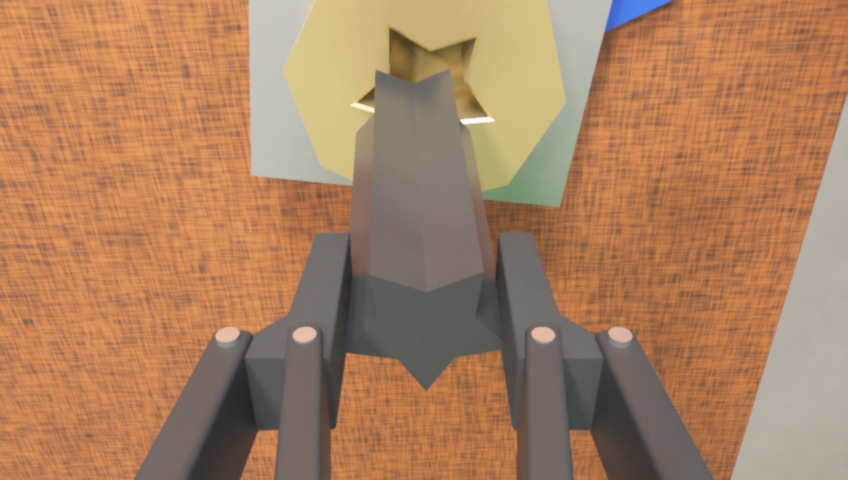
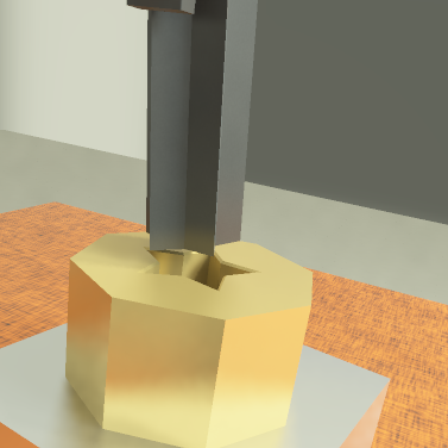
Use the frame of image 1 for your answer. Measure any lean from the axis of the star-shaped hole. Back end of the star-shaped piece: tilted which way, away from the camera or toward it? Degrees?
Away from the camera, 4.0°
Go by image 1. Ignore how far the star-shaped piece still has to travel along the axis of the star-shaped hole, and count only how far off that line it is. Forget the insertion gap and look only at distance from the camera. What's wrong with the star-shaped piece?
Too far from the camera.
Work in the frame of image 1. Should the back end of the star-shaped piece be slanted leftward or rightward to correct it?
It should be slanted leftward.
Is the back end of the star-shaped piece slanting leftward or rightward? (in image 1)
It slants rightward.
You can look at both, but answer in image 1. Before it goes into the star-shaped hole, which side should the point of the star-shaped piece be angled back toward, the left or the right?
It should be angled back toward the right.
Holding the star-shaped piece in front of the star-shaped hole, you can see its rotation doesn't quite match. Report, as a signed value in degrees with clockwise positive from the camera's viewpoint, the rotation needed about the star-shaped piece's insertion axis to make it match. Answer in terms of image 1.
+6.7 degrees
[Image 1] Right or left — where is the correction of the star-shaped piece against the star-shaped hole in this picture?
Right
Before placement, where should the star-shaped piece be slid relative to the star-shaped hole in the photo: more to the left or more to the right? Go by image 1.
It should be slid more to the right.
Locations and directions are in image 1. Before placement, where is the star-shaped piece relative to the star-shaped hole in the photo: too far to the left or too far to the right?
It's too far to the left.
